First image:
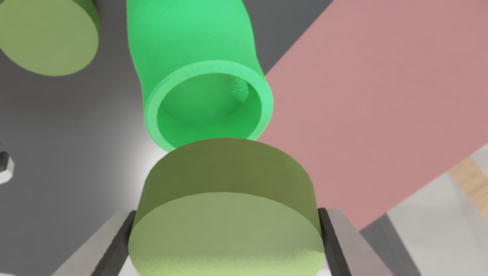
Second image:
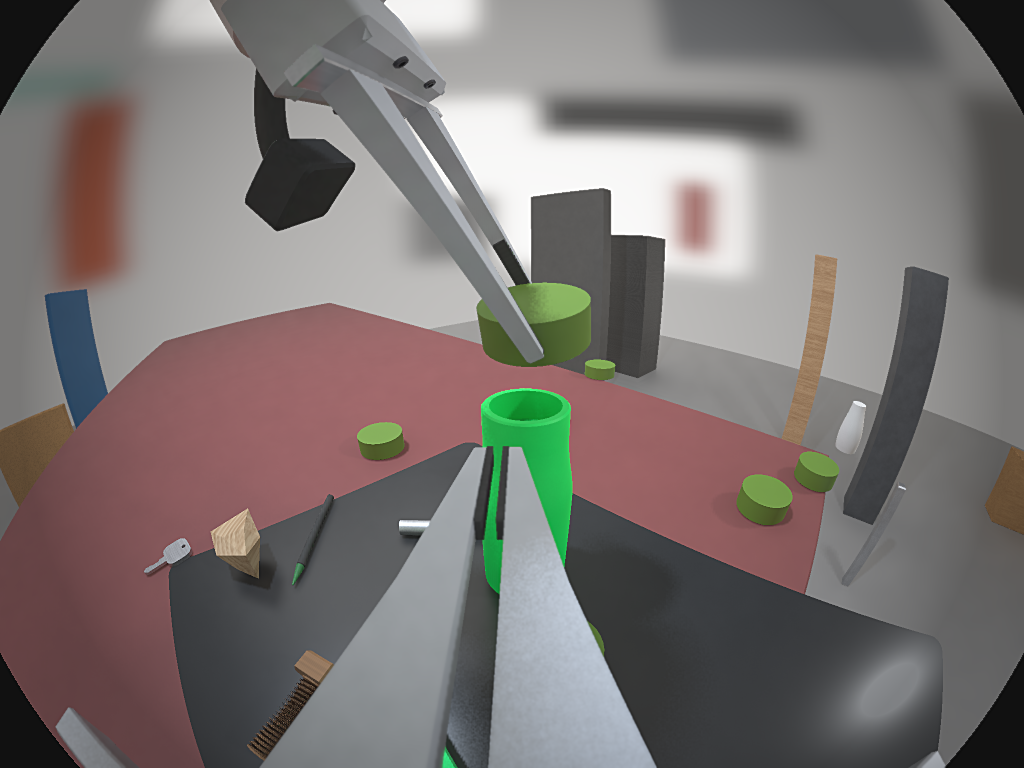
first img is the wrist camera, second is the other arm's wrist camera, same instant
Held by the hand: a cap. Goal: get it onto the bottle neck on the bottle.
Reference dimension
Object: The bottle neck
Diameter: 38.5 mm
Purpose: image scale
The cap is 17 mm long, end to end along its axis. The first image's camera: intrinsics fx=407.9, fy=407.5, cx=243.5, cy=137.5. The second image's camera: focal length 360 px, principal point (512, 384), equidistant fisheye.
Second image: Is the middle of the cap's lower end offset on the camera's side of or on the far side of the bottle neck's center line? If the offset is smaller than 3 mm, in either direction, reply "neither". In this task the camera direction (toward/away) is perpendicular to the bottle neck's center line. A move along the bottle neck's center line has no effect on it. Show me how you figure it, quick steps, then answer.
The second image: leading end at (536, 339), bottle neck at (525, 404)
The first image: leading end at (229, 202), bottle neck at (210, 117)
Let g be the gap along the axis, d the offset away from the second image's camera, and s the offset to the right in the second image
s ≈ 4.3 mm
In the second image it looks 26.0 mm out along the axis: 0.91 g + 0.41 d - 0.01 s = 26.0
In the first image it looks -0.7 mm across the axis (right is positive): 1.0 d - 0.09 s = -0.7
Solving: g = 28.8 mm, d = -0.3 mm
Answer: neither
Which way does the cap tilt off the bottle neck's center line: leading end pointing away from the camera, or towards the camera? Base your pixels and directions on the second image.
away
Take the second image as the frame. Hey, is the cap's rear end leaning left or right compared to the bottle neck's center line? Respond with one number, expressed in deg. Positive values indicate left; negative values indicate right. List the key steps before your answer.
Leading end at (536, 339)
10 mm back along its center line: (534, 316)
If it were straight, that would be at (536, 314)
The difference has a component of 2.2 px left
At about 2.56 px/mm, that's 2.2 / 2.56 = 0.9 mm
Its rear end leans asin(0.9 / 10) = 5° that way, so its leading end points right
Answer: 5
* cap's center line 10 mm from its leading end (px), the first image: (227, 234)
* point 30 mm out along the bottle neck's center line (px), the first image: (230, 195)
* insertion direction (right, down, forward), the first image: [-0.22, -0.68, 0.70]
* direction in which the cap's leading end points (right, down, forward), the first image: [0.01, -0.64, 0.77]
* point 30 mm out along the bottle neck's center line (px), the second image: (525, 335)
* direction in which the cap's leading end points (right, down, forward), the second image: [0.11, 0.83, 0.55]
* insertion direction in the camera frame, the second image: [0.01, 0.93, 0.35]
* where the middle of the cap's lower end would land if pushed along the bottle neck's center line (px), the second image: (536, 404)
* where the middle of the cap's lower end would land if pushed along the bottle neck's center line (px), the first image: (211, 127)
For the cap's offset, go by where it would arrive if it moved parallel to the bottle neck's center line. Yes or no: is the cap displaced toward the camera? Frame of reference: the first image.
No
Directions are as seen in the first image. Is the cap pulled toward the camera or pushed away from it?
pushed
